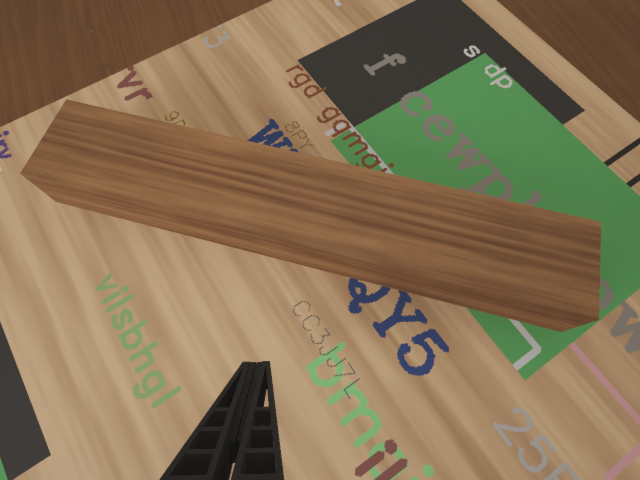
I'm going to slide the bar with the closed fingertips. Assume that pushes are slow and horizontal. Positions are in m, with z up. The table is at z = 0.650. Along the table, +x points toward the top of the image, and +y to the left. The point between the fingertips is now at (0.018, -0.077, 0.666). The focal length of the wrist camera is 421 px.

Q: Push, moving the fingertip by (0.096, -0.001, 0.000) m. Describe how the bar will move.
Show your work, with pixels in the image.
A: The push goes from (257, 371) to (272, 144).
In the image, it goes mostly up.
The center of mass is at (303, 210).
The push's line passes left of the center of mass.
Pushing up, left of the center of mass, turns it clockwise.
Answer: It slides, and turns clockwise by about 20° (seen from above).

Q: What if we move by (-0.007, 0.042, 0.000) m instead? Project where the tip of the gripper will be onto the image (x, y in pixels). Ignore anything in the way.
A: (137, 391)

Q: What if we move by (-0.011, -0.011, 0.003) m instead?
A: (286, 404)

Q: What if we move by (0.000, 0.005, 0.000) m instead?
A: (243, 371)
